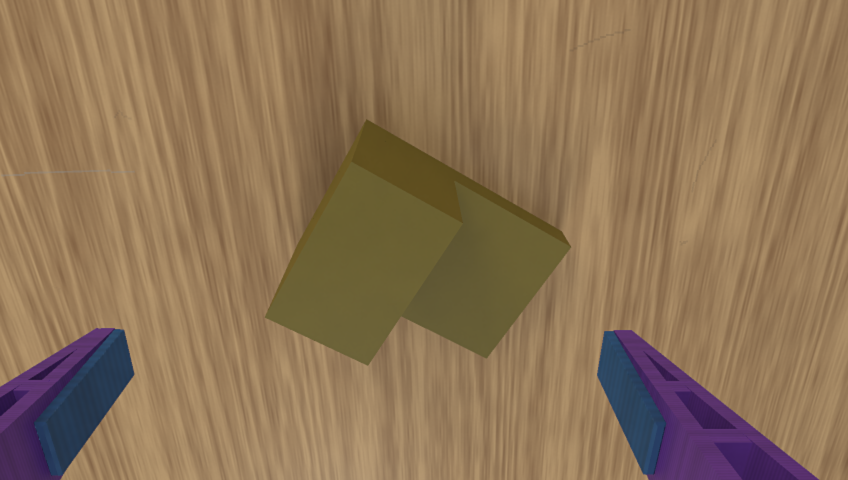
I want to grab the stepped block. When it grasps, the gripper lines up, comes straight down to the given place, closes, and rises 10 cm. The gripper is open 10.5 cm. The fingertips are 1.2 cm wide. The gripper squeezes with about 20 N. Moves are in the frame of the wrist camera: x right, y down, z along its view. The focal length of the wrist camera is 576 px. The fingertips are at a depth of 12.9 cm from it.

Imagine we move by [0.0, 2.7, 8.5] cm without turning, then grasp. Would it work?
No

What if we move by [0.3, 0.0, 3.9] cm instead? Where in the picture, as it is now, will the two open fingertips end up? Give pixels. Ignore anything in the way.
[209, 325] and [570, 327]

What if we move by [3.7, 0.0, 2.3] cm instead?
[317, 334] and [714, 336]

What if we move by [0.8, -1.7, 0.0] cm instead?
[167, 274] and [636, 277]

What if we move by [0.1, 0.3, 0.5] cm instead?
[144, 360] and [597, 361]
